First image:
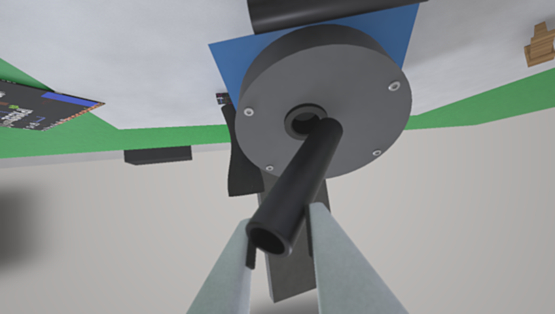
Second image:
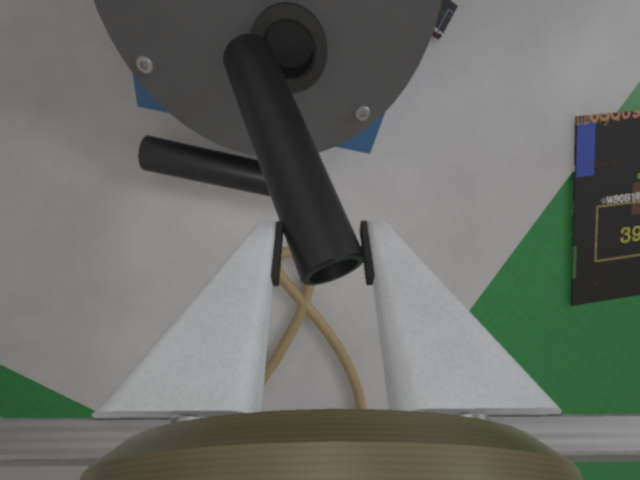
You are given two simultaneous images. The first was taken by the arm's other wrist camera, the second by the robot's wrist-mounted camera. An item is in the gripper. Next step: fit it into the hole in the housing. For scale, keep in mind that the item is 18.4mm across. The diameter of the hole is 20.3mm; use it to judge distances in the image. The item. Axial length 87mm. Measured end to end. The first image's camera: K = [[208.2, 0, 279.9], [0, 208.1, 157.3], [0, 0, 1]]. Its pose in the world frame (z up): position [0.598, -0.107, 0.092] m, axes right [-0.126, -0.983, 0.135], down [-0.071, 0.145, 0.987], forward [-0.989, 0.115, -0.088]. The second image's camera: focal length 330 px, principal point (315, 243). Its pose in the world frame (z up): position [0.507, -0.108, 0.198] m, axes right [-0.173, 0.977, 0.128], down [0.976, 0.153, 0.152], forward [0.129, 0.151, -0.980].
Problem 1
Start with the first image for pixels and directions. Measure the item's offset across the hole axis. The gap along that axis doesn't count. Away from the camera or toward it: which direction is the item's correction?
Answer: Away from the camera.
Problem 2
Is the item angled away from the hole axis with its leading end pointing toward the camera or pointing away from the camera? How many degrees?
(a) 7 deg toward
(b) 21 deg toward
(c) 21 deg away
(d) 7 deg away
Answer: c
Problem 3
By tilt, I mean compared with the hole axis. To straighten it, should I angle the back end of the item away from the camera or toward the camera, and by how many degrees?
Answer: Away from the camera, 21 degrees
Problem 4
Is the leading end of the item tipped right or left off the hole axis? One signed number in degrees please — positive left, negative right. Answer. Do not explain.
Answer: -22
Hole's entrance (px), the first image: (306, 125)
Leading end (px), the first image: (328, 130)
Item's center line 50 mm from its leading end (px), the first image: (302, 177)
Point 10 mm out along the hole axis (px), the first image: (308, 134)
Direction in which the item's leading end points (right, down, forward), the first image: [0.42, -0.54, 0.73]
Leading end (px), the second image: (248, 58)
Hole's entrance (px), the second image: (287, 52)
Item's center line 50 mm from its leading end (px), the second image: (290, 164)
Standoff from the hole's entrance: 11 mm
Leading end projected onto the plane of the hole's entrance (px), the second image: (252, 50)
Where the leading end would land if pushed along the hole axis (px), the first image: (325, 119)
